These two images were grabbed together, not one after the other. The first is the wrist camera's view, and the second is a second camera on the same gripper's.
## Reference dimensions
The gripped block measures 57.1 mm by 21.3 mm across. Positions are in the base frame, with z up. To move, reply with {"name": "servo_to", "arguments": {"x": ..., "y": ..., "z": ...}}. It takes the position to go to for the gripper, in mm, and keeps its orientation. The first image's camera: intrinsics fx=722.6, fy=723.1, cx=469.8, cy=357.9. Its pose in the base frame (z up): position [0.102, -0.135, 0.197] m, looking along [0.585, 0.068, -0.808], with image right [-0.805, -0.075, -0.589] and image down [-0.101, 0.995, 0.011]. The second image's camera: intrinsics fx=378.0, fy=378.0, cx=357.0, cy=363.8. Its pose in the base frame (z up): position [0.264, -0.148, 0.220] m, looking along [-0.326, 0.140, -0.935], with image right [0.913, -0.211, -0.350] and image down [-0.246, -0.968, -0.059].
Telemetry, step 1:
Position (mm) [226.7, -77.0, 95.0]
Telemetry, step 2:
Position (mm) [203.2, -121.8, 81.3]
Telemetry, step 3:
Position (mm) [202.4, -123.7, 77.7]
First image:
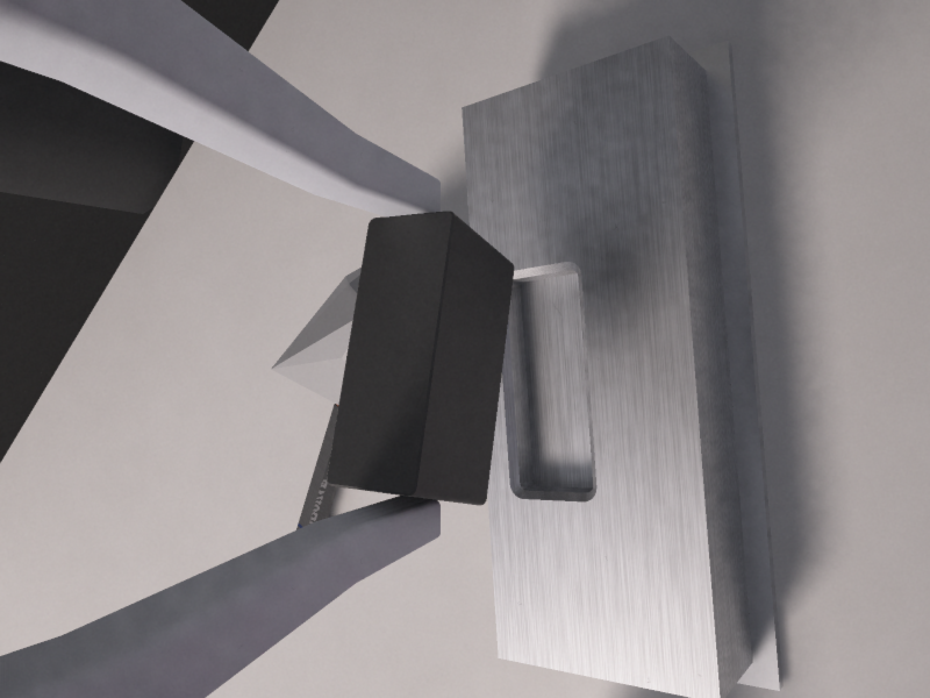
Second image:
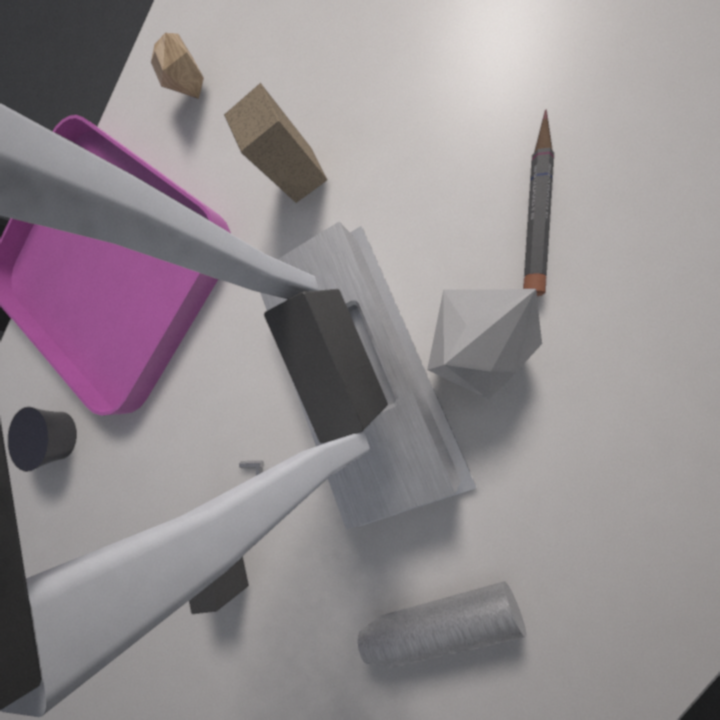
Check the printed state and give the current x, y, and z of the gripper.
[202.4, -123.7, 77.7]
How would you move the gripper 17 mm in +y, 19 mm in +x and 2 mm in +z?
{"name": "servo_to", "arguments": {"x": 221.4, "y": -106.7, "z": 79.7}}
